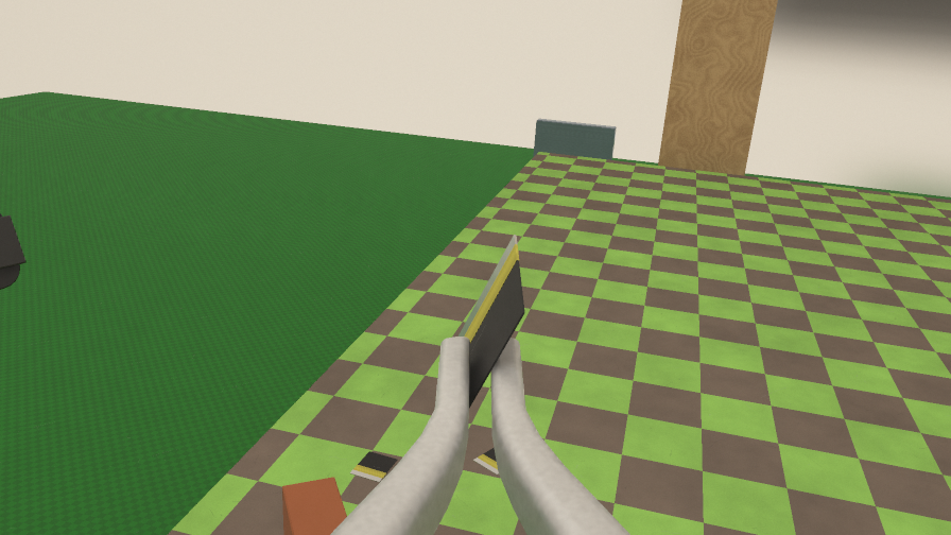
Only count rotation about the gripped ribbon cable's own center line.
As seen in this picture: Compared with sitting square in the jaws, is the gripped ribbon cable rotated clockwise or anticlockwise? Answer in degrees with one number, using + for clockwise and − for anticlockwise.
+26

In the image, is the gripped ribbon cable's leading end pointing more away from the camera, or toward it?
away

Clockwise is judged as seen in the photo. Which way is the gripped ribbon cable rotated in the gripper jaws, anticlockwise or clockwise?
clockwise

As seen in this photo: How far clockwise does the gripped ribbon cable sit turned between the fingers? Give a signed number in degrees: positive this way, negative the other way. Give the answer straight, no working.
+26
